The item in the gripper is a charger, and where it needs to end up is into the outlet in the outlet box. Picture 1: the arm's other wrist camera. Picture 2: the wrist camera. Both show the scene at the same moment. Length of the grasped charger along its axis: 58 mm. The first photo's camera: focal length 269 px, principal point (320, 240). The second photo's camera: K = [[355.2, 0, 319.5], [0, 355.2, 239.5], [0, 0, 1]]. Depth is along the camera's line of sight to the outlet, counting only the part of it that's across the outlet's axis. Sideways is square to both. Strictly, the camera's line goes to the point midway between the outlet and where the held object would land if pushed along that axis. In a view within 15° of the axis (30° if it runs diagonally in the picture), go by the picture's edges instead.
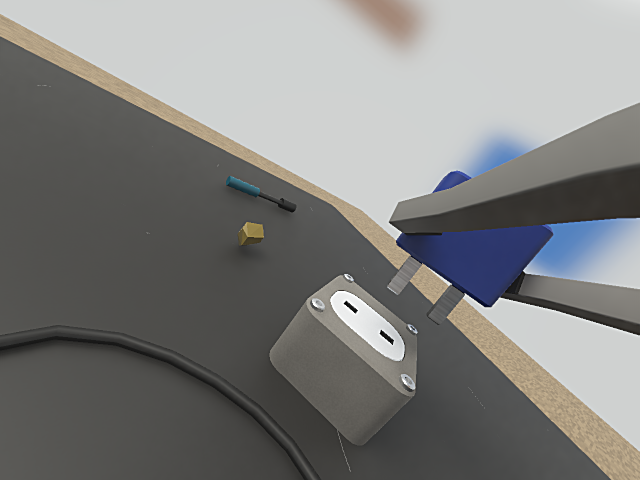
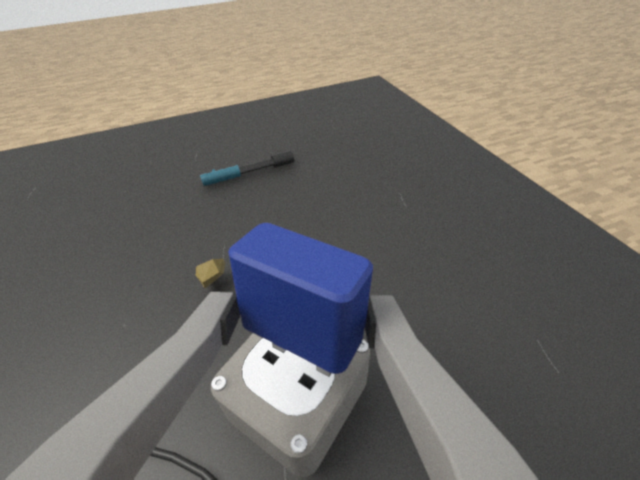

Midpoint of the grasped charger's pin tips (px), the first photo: (411, 305)
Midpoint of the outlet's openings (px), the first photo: (368, 321)
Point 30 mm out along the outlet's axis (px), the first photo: (407, 275)
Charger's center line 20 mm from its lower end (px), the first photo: (439, 270)
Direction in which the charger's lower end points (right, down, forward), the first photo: [-0.57, 0.81, 0.15]
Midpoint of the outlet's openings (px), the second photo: (288, 369)
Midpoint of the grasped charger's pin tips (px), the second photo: (302, 359)
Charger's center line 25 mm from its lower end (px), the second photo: (301, 320)
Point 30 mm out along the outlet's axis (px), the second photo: (280, 336)
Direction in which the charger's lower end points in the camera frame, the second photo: [-0.01, 0.79, 0.61]
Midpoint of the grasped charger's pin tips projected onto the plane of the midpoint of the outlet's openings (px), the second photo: (305, 380)
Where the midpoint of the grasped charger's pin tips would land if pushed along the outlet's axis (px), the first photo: (385, 335)
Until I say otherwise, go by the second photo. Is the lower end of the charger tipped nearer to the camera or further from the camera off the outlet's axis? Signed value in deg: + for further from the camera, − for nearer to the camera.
-6
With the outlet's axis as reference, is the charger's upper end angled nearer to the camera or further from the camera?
Further
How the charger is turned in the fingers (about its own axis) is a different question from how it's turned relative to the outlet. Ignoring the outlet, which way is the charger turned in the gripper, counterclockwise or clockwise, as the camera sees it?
It's turned clockwise in the gripper.
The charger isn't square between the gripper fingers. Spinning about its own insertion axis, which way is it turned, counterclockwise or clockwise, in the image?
clockwise
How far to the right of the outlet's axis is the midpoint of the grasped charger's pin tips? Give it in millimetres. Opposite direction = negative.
7
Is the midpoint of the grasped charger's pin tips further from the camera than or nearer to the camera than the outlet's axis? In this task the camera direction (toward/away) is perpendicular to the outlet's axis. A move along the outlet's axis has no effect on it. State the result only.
Nearer
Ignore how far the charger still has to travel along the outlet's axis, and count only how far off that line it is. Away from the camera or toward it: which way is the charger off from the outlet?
toward
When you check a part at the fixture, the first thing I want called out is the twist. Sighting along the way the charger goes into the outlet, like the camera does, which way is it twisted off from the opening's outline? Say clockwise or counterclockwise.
counterclockwise
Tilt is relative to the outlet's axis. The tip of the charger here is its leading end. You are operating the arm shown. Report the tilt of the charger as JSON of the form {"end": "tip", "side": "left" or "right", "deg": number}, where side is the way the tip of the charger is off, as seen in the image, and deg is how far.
{"end": "tip", "side": "left", "deg": 5}
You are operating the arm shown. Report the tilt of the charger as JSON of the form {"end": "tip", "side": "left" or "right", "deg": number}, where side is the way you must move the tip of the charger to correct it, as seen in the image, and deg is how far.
{"end": "tip", "side": "right", "deg": 5}
